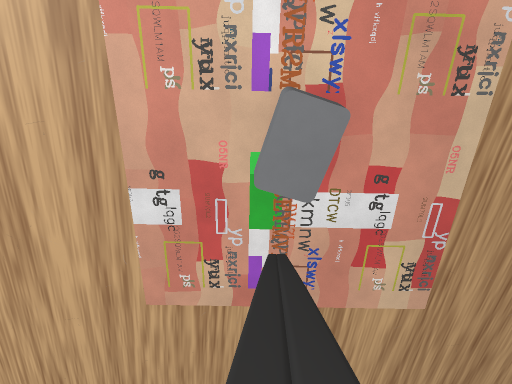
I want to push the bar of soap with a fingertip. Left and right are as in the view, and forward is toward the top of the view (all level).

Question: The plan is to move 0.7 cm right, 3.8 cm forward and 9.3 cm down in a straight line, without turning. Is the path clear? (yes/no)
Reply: yes
